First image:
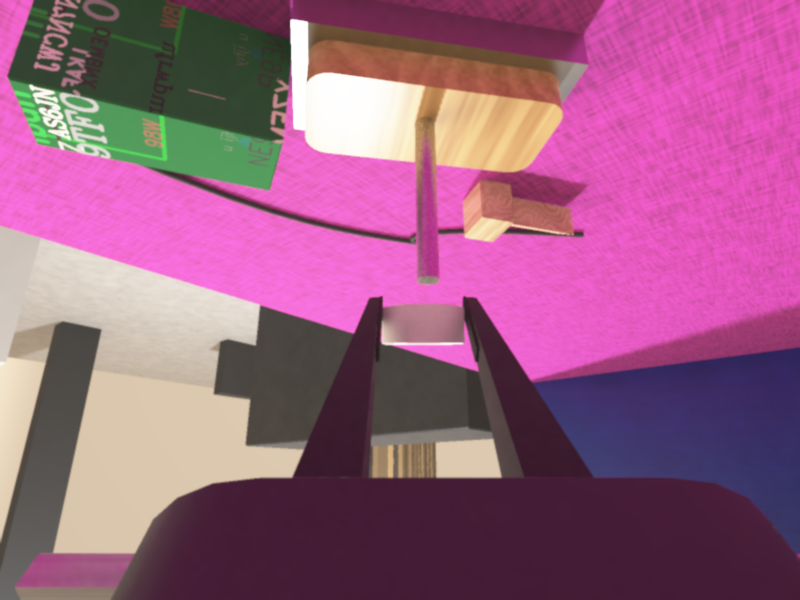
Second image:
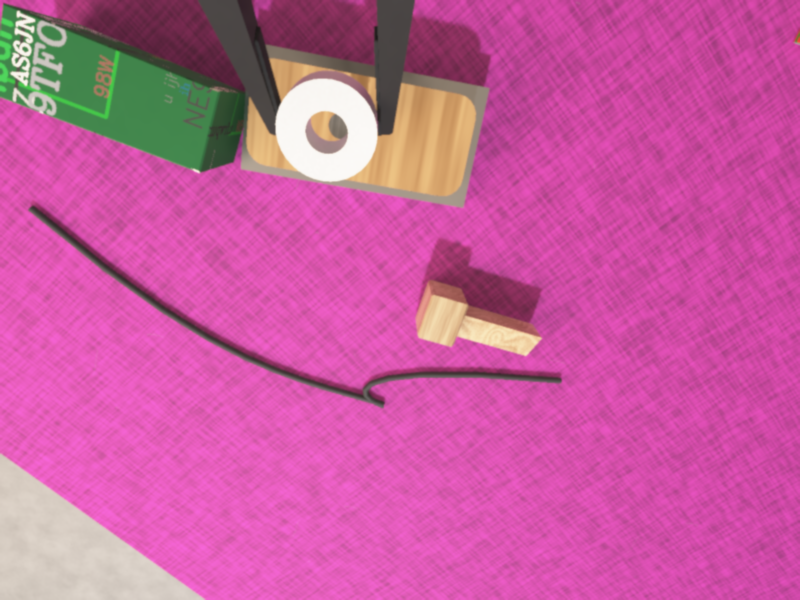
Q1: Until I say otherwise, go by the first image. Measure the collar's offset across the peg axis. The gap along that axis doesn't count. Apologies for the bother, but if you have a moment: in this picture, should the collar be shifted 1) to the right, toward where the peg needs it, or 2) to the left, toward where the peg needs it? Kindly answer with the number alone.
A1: 1

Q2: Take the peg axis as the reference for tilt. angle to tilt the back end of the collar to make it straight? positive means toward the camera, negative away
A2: +14°

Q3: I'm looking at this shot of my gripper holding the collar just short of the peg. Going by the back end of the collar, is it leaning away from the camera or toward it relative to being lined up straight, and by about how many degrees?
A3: Away from the camera, 14°

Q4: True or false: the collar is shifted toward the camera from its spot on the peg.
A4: True
